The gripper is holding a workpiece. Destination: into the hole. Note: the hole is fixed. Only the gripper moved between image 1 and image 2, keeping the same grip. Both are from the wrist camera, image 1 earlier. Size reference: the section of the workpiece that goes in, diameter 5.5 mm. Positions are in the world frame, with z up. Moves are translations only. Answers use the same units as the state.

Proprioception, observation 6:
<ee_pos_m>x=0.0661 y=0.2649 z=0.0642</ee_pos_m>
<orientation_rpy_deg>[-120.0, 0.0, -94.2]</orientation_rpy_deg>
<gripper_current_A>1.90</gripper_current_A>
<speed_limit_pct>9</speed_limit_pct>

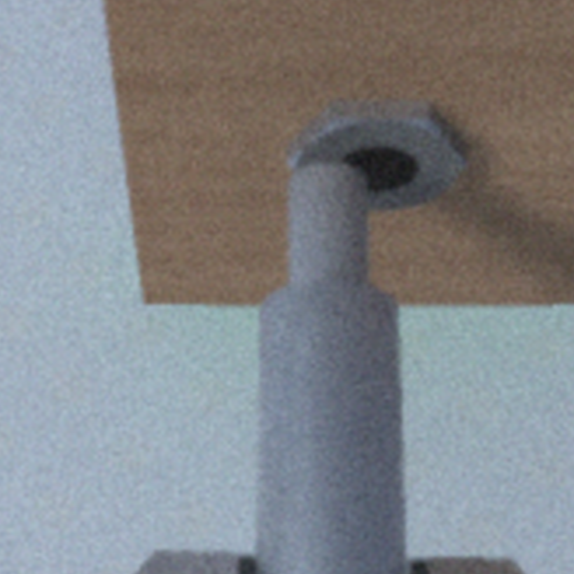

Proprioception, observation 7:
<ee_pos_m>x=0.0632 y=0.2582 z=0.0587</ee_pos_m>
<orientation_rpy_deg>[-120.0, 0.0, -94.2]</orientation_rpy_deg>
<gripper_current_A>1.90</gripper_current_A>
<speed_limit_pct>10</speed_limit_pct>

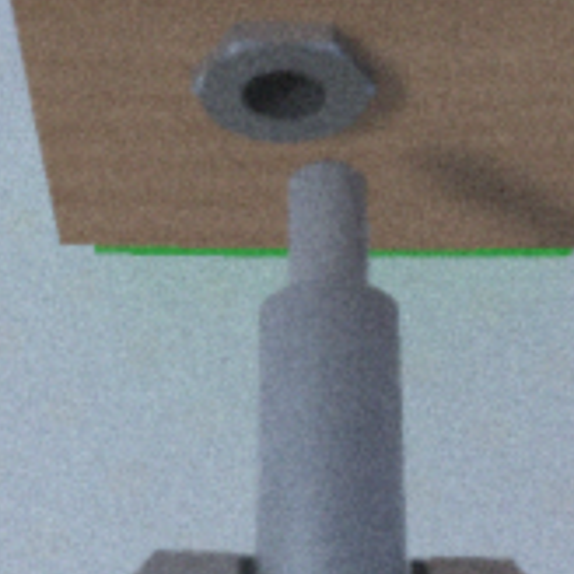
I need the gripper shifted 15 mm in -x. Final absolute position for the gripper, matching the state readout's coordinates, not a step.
x=0.0482 y=0.2582 z=0.0587
